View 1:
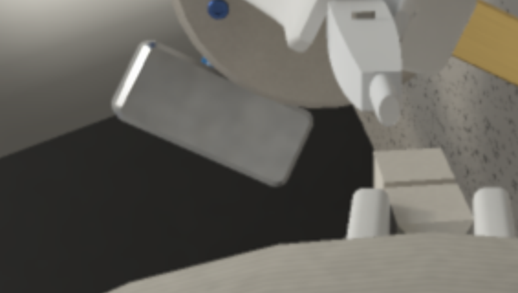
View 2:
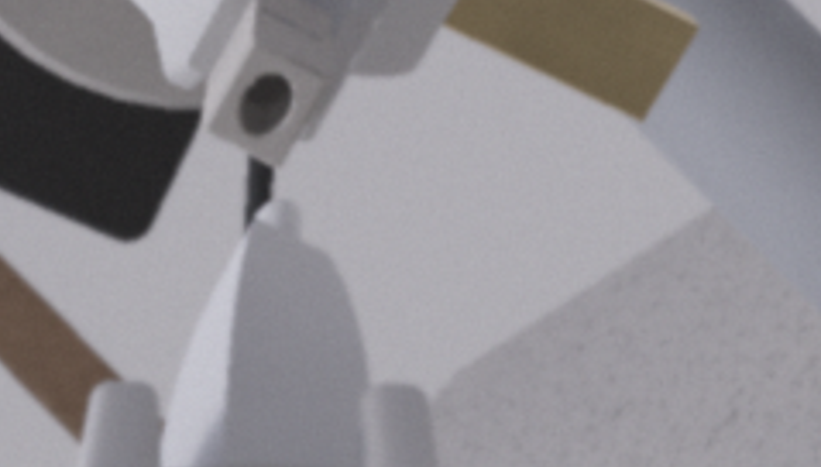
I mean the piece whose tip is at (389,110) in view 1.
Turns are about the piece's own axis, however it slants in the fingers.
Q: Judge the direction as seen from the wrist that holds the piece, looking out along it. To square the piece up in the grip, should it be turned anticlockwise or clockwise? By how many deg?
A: Anticlockwise, 27°

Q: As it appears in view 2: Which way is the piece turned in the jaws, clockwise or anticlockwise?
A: Clockwise

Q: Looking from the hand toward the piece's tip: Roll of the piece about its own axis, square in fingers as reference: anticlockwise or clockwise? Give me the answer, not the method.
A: Clockwise

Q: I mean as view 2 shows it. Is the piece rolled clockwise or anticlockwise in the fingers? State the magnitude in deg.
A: Clockwise, 27°
